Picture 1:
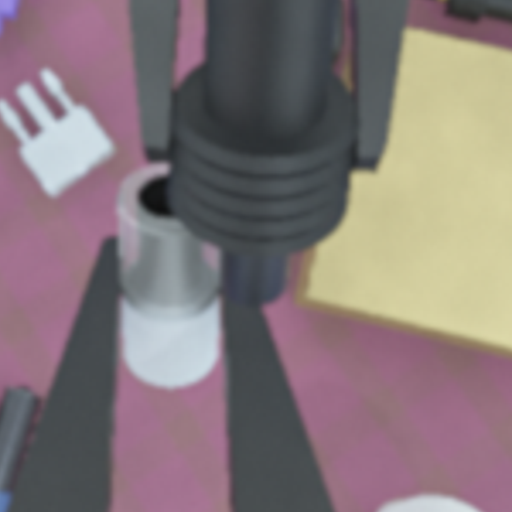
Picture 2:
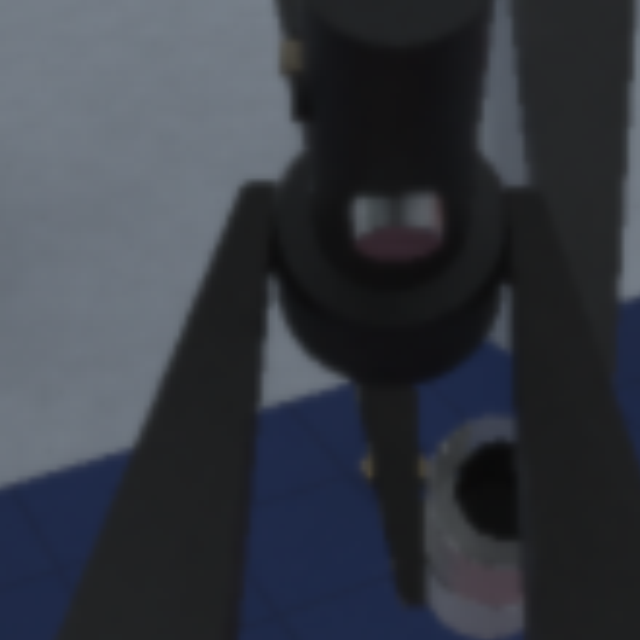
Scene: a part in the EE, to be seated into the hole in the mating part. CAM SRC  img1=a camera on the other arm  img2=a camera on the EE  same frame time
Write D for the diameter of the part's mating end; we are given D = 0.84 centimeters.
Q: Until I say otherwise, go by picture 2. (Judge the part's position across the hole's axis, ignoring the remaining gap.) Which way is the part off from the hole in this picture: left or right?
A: left

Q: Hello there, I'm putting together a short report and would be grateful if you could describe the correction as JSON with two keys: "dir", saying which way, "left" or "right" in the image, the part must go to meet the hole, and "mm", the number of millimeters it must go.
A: {"dir": "right", "mm": 12}

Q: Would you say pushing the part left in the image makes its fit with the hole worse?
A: Yes

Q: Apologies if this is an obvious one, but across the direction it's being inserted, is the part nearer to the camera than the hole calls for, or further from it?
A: further

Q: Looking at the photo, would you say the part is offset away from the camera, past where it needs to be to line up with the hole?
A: Yes
